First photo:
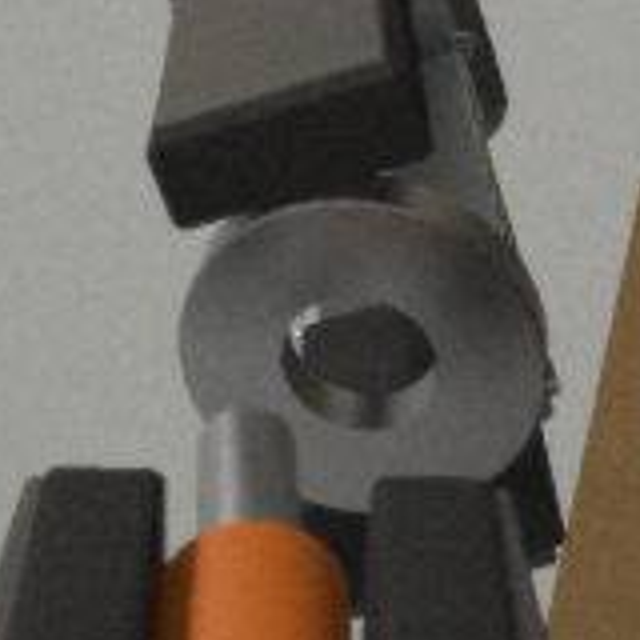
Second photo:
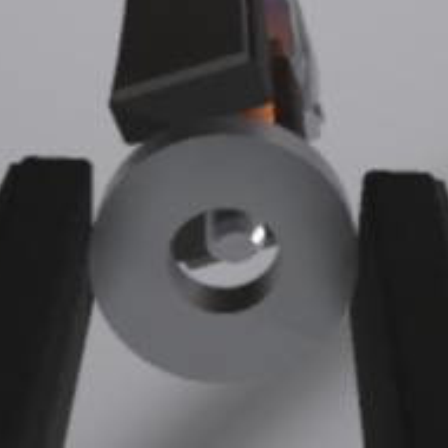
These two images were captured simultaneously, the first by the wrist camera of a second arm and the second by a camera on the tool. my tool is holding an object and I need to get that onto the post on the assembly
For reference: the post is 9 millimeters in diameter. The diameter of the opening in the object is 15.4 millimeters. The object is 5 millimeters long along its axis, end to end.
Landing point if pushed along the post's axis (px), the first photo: (366, 420)

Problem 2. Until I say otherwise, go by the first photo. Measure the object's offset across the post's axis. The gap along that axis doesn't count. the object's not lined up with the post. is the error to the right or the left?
to the right

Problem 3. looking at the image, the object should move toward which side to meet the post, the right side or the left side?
the left side

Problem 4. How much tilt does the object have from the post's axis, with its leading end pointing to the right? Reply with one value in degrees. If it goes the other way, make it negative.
-13

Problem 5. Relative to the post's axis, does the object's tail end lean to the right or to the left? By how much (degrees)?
Right, 13°
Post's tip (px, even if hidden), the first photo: (245, 437)
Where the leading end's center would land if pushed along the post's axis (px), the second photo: (223, 191)
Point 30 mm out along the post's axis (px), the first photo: (240, 250)
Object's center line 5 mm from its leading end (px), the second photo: (224, 260)

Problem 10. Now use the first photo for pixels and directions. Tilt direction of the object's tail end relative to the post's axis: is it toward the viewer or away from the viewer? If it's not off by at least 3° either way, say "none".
none
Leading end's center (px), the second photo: (224, 236)
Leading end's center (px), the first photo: (359, 364)
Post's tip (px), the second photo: (235, 248)
